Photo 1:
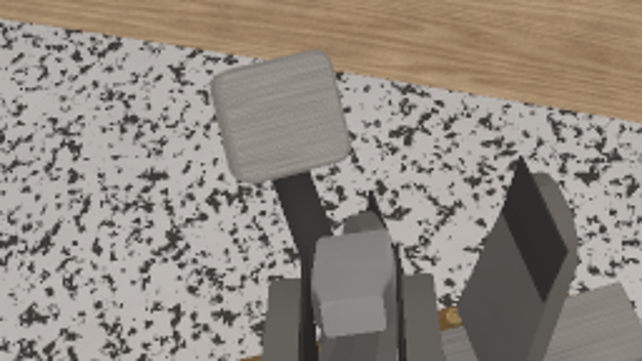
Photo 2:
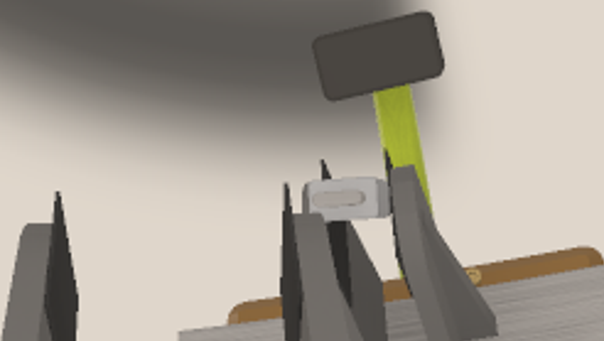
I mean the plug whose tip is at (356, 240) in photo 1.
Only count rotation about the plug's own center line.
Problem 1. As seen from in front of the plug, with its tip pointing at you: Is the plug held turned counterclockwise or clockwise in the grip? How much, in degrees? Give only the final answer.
6° clockwise

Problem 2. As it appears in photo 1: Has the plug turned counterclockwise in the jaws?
yes

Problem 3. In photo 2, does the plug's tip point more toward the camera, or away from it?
toward

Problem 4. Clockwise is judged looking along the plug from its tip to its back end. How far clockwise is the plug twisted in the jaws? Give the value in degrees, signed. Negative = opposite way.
+6
